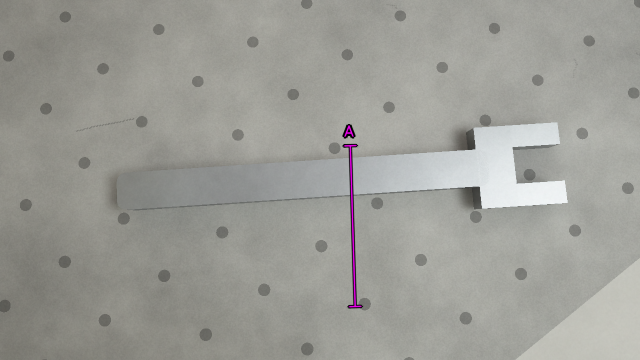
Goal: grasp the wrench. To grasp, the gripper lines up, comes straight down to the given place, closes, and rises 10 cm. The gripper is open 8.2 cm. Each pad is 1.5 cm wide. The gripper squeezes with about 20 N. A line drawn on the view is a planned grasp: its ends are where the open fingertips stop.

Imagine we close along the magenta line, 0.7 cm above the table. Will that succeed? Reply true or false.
true
